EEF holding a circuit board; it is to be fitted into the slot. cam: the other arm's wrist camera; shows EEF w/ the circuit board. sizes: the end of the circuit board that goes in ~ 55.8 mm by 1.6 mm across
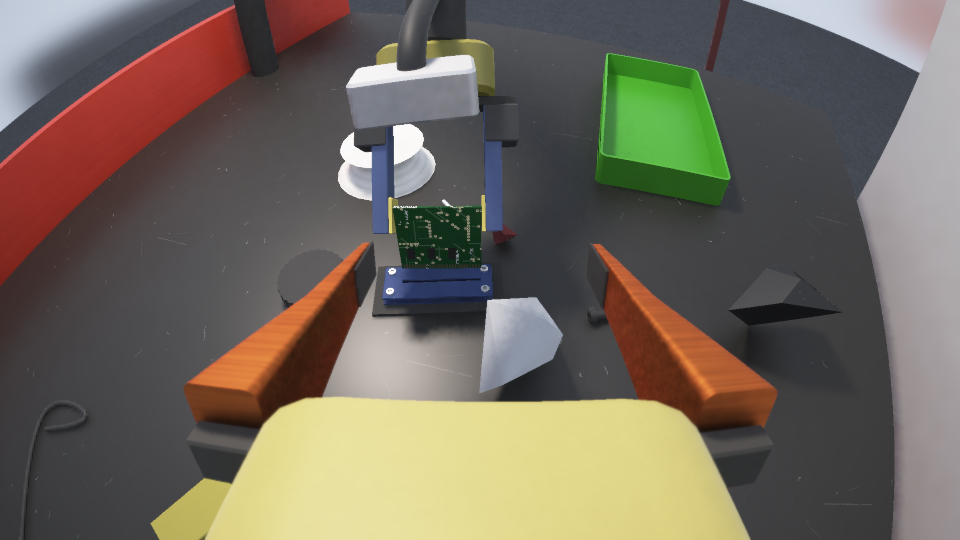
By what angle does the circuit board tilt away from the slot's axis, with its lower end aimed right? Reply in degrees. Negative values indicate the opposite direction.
-1

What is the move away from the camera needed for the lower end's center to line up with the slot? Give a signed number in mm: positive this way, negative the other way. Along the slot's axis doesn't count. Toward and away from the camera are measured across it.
0.5

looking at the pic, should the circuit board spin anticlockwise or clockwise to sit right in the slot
anticlockwise

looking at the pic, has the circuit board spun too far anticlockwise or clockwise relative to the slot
clockwise
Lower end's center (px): (441, 267)
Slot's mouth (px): (441, 279)
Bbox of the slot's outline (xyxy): [403, 277, 479, 282]
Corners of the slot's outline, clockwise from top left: (403, 280), (479, 277), (479, 279), (403, 282)
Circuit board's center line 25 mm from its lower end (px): (439, 241)
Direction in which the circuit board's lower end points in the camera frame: [0.01, 0.69, 0.72]
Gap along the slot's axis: 13.9 mm
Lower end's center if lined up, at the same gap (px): (439, 267)
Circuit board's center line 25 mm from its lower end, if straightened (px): (438, 242)
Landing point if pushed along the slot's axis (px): (443, 280)
